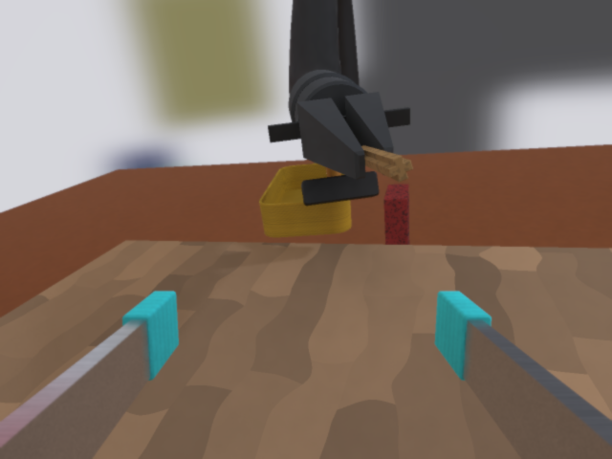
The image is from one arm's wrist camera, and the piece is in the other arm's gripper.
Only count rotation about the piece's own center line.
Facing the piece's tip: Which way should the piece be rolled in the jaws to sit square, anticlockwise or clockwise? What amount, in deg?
13° clockwise
